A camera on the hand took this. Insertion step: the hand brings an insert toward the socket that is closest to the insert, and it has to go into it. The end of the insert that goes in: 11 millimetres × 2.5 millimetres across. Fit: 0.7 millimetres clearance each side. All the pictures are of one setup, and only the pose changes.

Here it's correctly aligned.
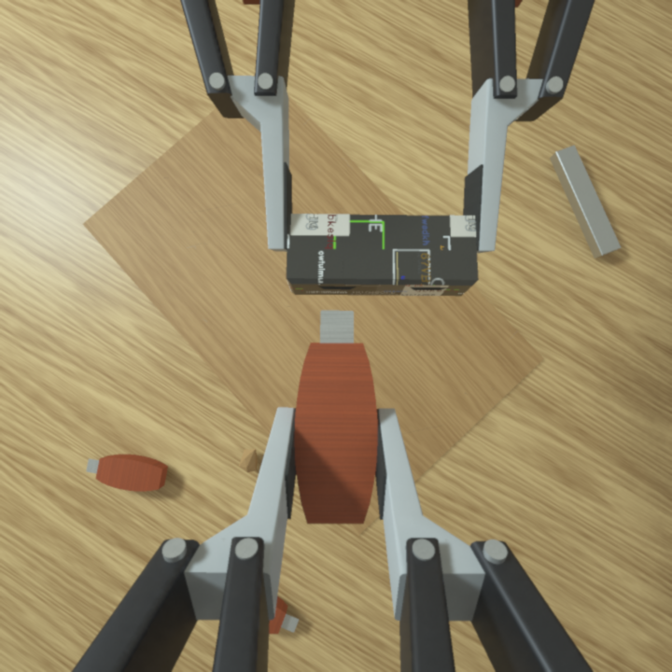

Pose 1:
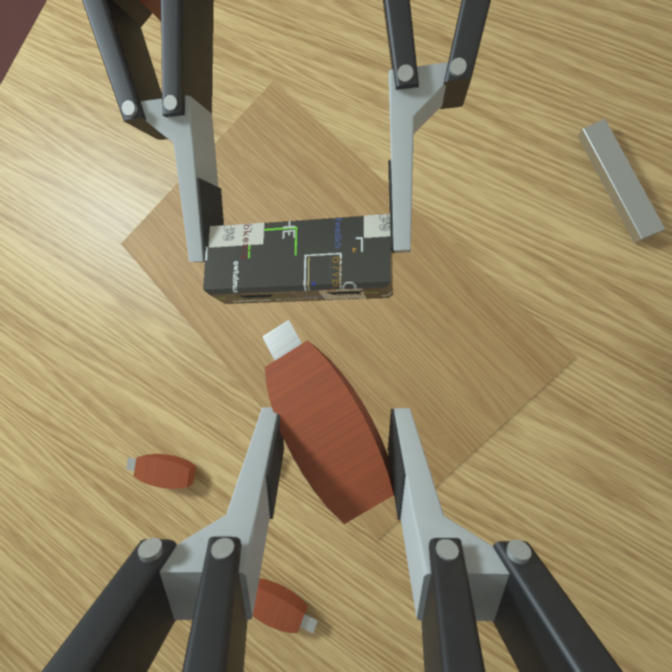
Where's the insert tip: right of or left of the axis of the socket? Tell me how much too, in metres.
0.008 m right
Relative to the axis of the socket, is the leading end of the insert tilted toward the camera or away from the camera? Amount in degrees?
16.7° away
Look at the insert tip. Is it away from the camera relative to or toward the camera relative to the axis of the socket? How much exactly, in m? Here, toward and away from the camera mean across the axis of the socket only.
0.003 m away
